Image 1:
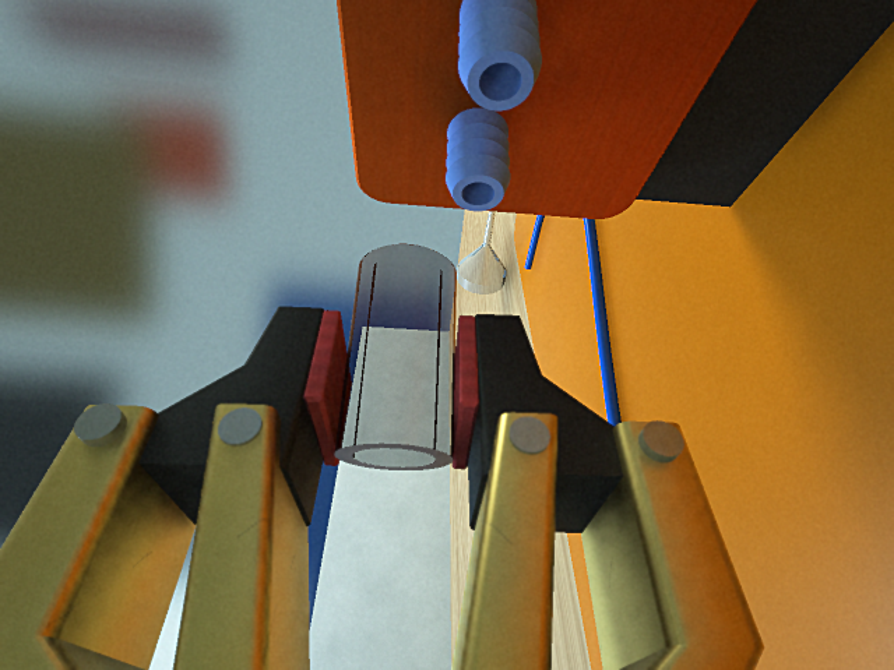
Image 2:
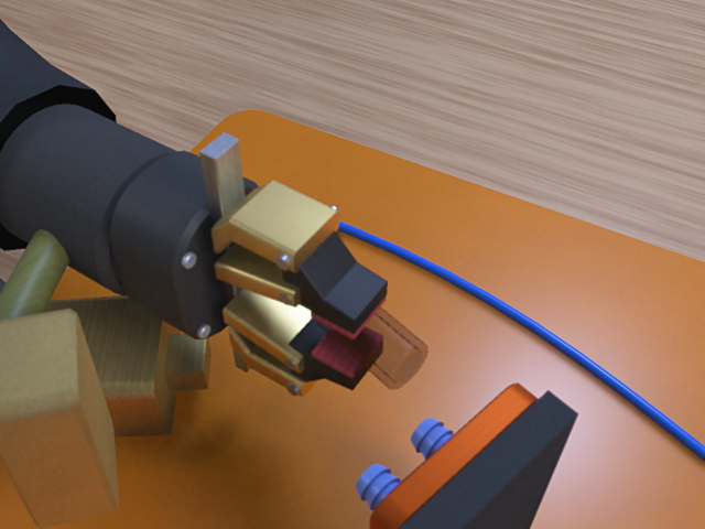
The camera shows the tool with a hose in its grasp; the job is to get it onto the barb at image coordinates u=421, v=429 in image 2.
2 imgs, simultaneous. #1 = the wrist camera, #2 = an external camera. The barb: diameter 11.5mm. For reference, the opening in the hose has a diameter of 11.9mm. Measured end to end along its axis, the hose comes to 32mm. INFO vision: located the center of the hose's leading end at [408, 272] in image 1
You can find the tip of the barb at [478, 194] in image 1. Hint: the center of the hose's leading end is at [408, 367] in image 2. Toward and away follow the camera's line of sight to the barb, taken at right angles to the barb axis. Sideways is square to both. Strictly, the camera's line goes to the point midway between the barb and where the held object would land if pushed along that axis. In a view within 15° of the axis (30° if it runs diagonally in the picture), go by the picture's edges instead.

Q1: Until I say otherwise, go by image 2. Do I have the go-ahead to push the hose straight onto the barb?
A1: No. Shift the hose 1.10 cm toward the bottom of the picture and 0.72 cm further from the camera. Then slide it straight on.
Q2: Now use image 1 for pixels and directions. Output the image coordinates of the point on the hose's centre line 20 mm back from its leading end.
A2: [400, 380]
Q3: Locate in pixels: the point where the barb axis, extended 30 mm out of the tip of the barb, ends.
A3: [478, 350]
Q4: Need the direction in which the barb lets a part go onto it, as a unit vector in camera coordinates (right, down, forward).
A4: [0.03, -0.89, 0.45]
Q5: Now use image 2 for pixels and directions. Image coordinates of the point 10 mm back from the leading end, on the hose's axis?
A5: [384, 346]
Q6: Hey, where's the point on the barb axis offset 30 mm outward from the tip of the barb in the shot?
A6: [351, 366]
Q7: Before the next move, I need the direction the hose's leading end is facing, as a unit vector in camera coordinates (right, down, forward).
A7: [0.67, 0.55, -0.49]
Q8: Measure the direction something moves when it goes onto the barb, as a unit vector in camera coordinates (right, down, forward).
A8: [0.67, 0.55, -0.49]
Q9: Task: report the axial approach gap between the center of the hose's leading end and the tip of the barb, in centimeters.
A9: 1.28
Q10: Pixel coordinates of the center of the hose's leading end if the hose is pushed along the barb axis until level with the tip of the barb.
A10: [440, 395]
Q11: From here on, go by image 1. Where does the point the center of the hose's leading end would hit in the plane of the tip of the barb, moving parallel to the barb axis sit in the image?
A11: [412, 215]
